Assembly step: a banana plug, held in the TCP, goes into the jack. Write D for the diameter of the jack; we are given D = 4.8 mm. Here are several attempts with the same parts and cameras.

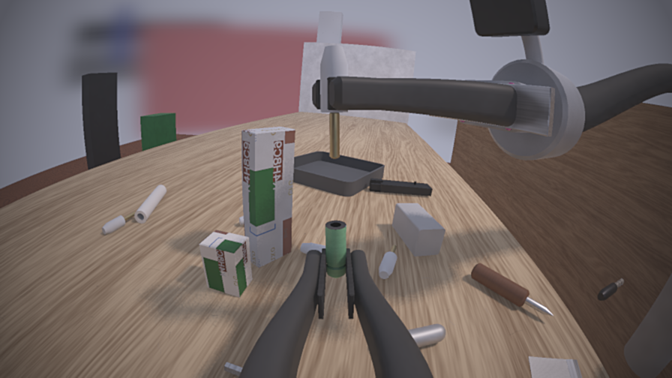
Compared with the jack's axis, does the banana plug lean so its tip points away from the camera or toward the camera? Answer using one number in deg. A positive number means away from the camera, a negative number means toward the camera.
0.0

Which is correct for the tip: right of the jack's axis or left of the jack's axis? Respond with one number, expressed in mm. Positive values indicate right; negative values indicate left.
0

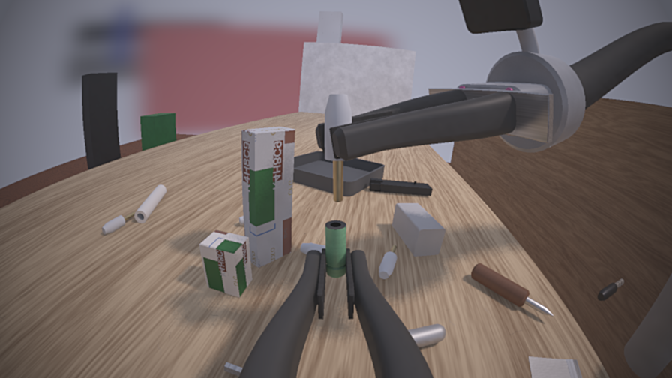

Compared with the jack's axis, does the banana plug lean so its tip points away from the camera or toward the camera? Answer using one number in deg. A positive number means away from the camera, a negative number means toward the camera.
-1.5

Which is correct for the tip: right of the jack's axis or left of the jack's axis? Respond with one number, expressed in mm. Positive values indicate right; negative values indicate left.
1

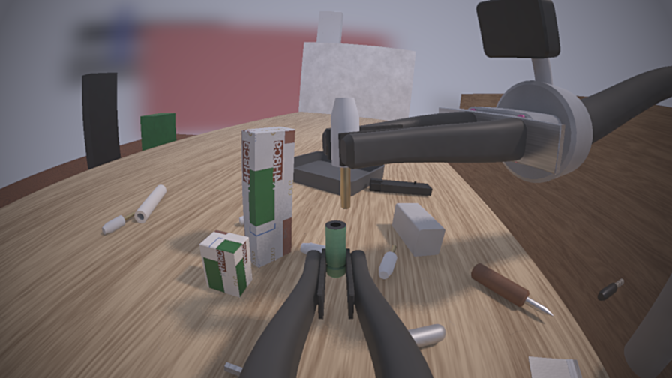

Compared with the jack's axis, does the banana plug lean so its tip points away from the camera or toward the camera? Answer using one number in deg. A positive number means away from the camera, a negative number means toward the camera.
0.0

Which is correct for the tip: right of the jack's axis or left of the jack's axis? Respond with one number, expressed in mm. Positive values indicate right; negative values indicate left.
4

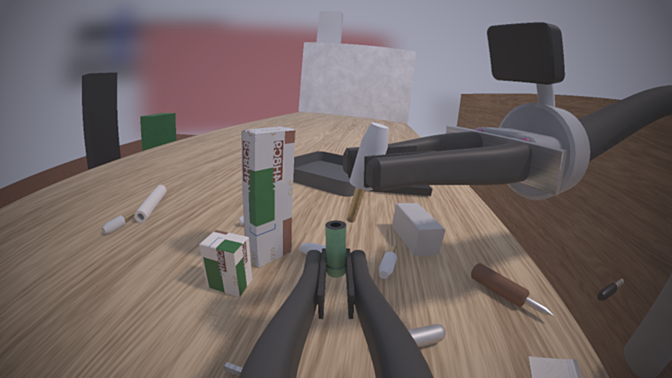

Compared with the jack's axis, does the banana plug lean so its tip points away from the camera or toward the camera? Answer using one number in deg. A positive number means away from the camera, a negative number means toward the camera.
6.0

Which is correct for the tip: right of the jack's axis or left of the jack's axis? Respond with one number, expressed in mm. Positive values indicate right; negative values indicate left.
6

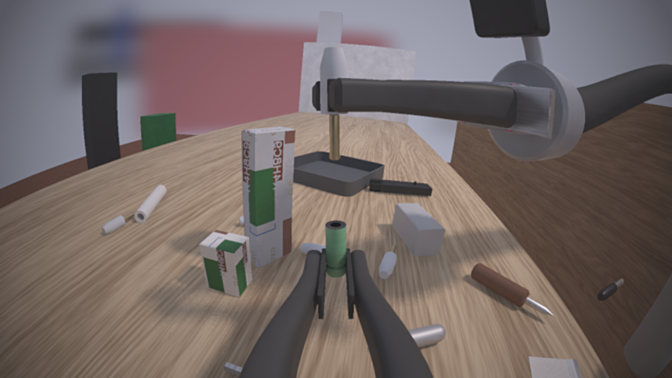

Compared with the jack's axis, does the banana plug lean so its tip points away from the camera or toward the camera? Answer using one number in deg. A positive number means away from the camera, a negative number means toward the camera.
0.1

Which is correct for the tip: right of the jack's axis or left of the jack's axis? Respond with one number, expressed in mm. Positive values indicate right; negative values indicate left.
0

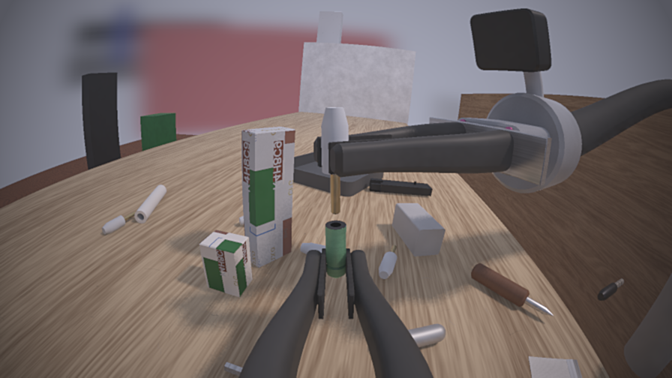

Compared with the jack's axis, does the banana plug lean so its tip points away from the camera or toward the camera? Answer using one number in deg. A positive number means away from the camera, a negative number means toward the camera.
0.0

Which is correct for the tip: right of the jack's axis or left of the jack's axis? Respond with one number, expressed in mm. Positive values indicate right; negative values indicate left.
0

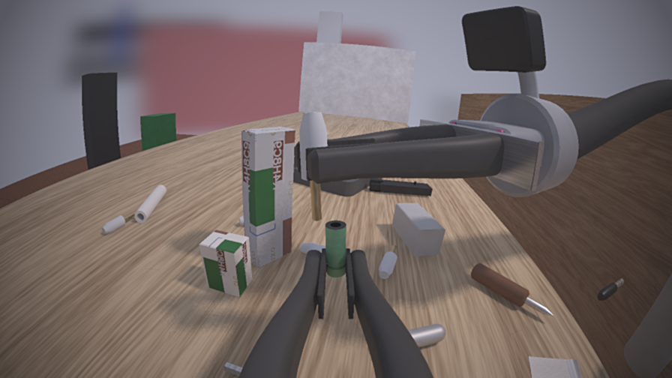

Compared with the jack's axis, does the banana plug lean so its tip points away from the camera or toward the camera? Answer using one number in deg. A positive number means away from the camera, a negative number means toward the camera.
-2.0

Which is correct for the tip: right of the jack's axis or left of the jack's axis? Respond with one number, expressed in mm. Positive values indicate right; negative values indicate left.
-8

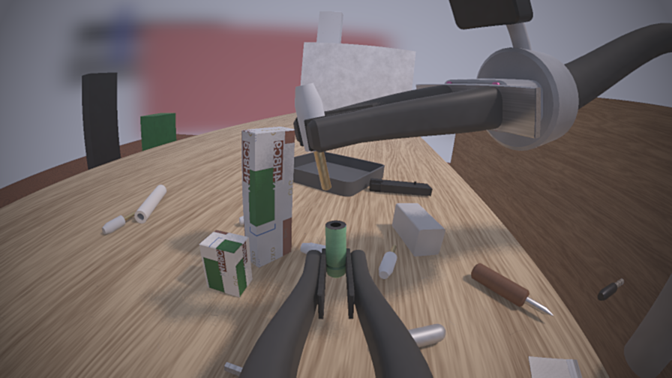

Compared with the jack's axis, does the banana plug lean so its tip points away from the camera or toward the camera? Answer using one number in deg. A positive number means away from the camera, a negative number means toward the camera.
4.0

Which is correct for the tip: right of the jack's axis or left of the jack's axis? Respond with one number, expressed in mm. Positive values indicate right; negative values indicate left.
-3
